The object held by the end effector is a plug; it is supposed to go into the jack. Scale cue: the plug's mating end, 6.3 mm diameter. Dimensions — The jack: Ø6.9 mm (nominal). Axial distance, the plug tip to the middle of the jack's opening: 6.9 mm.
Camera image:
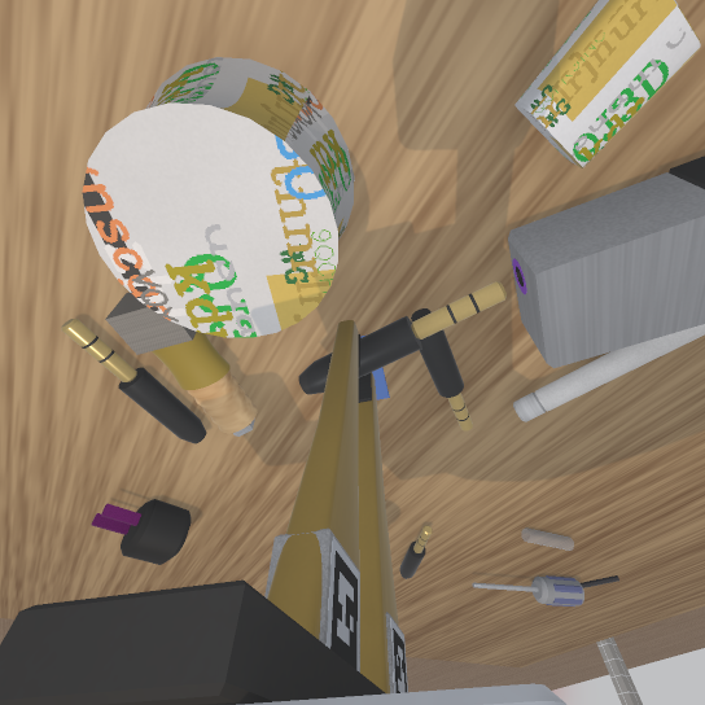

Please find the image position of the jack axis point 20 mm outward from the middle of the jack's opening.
(458, 297)
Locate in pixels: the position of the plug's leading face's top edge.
(500, 282)
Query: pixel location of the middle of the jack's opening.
(519, 276)
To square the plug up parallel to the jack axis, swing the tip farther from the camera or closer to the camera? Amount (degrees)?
2° farther
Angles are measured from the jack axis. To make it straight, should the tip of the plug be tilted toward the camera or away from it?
The tip should be tilted 2° away from the camera.
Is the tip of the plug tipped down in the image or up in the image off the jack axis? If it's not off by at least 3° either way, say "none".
up
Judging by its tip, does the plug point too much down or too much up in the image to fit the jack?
up
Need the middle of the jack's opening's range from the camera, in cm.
13.5 cm
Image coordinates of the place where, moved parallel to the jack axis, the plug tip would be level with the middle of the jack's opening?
(526, 281)
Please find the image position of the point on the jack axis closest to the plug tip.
(497, 284)
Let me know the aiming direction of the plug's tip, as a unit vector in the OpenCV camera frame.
[0.88, -0.42, -0.24]
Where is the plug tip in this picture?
(503, 289)
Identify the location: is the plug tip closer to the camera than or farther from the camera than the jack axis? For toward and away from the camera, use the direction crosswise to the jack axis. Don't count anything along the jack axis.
closer
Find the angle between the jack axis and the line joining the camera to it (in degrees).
78
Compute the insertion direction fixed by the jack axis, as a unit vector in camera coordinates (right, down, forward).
[0.93, -0.31, -0.19]
